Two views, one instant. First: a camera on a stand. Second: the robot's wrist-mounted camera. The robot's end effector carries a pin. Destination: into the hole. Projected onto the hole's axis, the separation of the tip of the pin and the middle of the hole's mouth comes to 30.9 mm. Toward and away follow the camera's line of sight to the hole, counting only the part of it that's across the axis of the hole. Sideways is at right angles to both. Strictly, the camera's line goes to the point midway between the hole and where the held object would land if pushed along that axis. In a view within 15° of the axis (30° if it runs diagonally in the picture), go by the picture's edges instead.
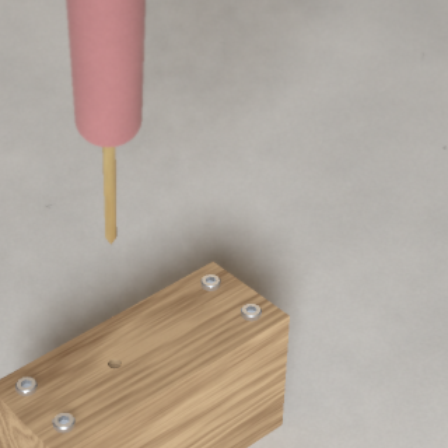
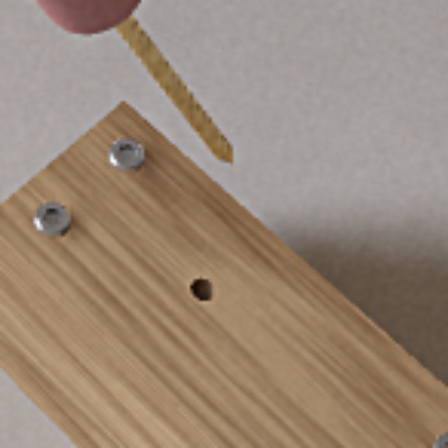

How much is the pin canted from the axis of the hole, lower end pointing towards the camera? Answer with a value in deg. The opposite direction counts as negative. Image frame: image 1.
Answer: -26

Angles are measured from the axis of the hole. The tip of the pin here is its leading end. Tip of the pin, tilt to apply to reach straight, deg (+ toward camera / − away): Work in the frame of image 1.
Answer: 26°

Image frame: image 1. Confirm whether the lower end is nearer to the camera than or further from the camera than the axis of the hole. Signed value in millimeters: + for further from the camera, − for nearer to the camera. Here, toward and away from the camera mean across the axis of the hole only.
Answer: -1.7

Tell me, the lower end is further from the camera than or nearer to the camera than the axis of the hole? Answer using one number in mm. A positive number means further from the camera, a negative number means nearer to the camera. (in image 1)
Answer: -1.7

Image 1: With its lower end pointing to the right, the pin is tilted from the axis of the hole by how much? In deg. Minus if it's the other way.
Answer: -1

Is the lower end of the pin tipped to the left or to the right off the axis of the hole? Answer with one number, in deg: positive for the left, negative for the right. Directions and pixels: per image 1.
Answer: 1

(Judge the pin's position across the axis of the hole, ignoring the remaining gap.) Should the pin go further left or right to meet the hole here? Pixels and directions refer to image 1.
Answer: left
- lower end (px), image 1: x=111, y=243
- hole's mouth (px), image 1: x=114, y=363
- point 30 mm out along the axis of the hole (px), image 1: x=105, y=242
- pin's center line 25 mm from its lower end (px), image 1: x=109, y=171
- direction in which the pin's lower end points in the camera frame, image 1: [0.01, 0.38, 0.93]
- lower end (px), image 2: x=231, y=162
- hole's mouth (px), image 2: x=203, y=289
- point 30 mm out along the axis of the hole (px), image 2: x=244, y=156
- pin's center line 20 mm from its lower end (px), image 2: x=168, y=80
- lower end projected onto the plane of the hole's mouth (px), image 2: x=190, y=299
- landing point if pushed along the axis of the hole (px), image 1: x=120, y=369

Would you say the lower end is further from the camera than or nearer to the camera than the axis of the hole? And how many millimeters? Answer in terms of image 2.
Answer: 1.6 mm nearer

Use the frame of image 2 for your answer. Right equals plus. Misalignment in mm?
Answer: -1.0 mm

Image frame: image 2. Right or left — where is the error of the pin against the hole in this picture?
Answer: Left
